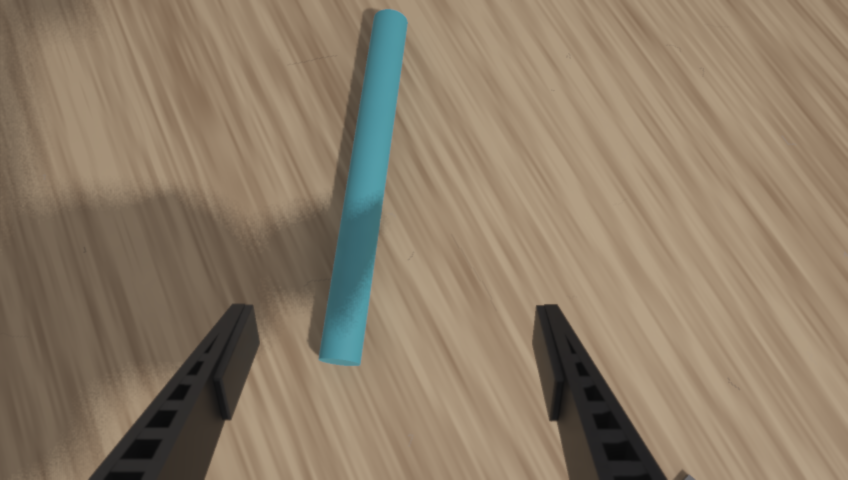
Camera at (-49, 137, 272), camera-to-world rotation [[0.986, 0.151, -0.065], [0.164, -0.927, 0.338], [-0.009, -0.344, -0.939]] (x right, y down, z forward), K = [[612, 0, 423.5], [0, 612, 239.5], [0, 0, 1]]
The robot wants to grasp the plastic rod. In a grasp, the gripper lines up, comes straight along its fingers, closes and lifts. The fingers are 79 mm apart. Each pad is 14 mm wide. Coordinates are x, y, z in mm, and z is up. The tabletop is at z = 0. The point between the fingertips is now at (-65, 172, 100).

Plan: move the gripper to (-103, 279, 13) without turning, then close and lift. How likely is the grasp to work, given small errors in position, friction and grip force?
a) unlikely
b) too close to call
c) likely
c

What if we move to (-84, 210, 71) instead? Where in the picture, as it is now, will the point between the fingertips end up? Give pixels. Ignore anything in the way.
(364, 229)

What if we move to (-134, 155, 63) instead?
(191, 364)

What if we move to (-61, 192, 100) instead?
(419, 260)

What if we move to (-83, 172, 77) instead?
(343, 330)

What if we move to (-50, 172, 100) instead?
(447, 332)

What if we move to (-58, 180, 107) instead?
(424, 295)

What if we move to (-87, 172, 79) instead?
(330, 328)
